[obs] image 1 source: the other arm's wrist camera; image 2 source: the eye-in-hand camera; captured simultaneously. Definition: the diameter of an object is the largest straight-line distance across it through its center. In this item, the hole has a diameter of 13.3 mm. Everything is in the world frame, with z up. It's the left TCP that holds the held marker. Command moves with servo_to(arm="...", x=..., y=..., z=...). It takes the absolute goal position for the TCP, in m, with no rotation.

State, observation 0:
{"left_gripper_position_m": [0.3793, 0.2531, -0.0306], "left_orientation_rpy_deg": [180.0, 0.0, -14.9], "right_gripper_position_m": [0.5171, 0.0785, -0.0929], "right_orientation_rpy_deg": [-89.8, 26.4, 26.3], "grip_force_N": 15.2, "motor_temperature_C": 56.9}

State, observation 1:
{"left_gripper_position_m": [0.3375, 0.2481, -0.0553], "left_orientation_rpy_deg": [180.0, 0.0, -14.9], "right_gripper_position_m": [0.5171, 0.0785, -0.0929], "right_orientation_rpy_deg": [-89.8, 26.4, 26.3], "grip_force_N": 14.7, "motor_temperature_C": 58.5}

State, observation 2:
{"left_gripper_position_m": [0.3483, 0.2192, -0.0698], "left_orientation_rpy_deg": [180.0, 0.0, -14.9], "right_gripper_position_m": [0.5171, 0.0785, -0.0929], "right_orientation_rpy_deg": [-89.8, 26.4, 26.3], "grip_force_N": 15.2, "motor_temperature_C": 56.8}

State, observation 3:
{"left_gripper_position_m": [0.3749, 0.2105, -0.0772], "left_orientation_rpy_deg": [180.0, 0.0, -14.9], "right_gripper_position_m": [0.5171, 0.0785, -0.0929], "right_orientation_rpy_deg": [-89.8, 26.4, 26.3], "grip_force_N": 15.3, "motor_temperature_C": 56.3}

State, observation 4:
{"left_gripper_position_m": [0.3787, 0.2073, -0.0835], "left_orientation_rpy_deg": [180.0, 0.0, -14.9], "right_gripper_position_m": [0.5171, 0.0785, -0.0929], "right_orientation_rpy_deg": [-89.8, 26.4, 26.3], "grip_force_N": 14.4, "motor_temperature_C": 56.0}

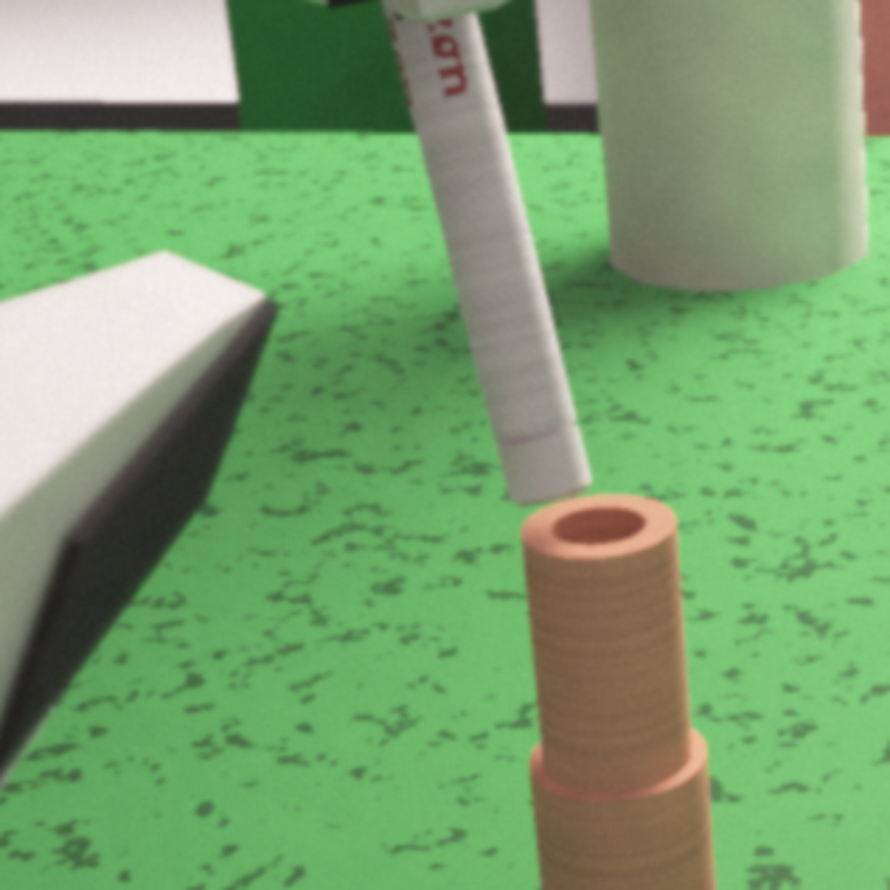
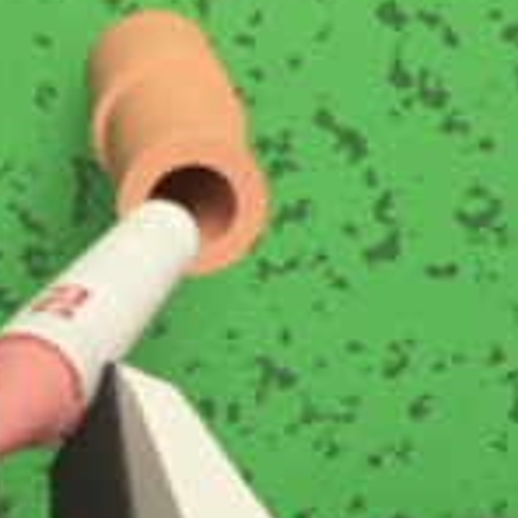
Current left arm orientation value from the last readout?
[180.0, 0.0, -14.9]
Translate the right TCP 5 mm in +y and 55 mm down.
servo_to(arm="right", x=0.5171, y=0.0835, z=-0.1479)
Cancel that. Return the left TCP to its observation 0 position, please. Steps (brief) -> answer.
Now at [0.3787, 0.2073, -0.0835]
Move by [0.0006, 0.0458, 0.0529]
x: 0.3787 + 0.0006 = 0.3793
y: 0.2073 + 0.0458 = 0.2531
z: -0.0835 + 0.0529 = -0.0306
=> servo_to(arm="left", x=0.3793, y=0.2531, z=-0.0306)
